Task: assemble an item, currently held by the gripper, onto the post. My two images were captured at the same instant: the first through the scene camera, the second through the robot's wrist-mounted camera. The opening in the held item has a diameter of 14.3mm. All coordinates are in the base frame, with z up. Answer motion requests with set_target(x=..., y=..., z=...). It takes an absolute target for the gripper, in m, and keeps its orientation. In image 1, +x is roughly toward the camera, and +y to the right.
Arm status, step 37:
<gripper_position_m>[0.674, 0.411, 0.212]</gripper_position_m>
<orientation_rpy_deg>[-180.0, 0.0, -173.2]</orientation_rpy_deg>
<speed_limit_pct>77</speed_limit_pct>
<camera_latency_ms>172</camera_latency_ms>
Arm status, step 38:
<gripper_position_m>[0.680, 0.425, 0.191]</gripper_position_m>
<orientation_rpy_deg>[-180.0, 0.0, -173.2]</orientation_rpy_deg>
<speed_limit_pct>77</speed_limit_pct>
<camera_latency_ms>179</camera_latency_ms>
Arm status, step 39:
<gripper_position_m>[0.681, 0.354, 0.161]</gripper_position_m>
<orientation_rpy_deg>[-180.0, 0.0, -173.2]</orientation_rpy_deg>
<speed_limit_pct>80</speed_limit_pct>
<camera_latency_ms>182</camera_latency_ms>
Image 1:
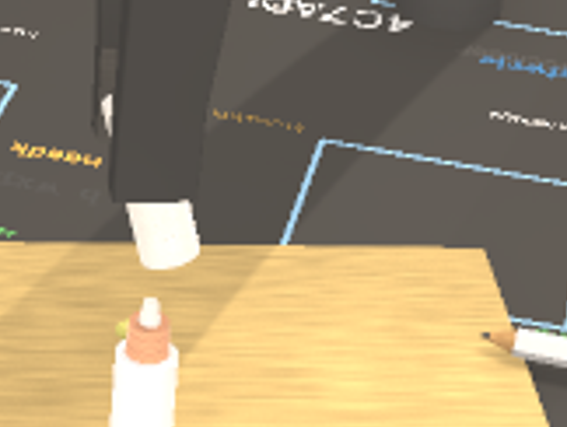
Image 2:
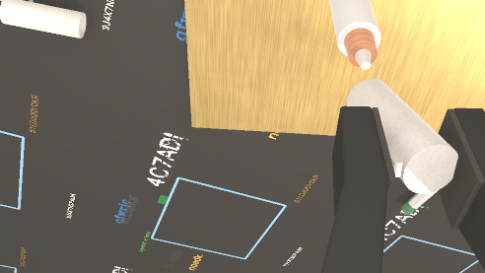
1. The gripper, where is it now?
[0.681, 0.354, 0.161]
